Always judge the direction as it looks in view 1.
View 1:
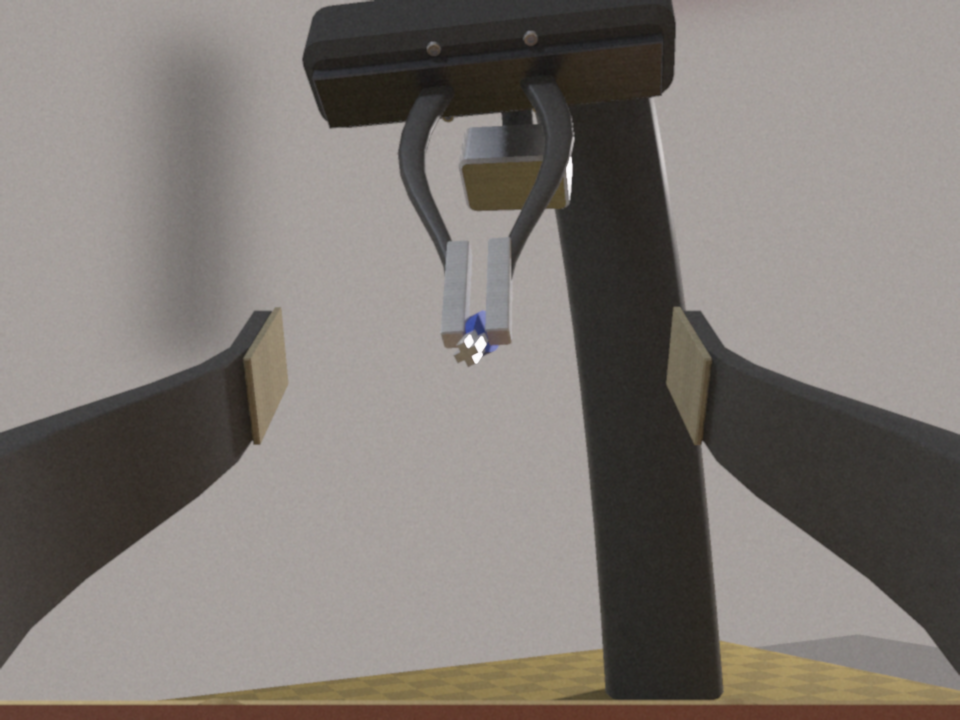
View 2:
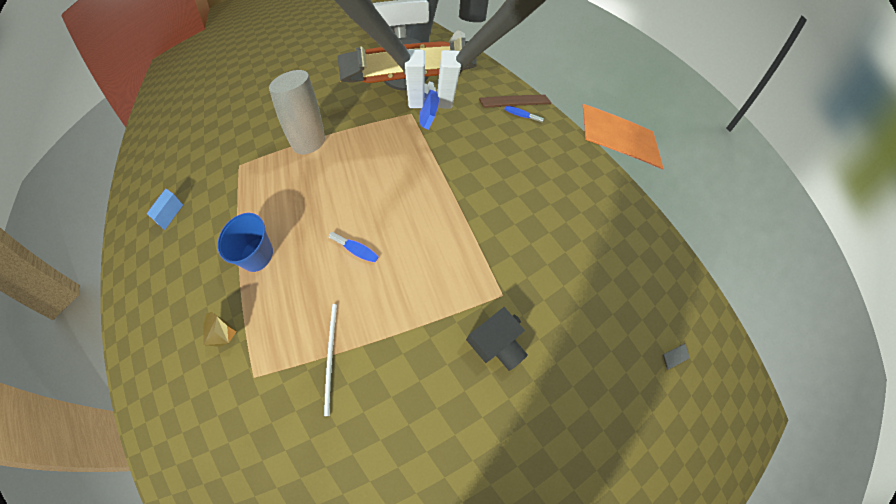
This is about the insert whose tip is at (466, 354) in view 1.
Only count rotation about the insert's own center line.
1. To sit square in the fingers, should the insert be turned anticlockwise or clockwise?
Clockwise
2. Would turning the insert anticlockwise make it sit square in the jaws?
No
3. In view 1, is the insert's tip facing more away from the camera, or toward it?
Toward
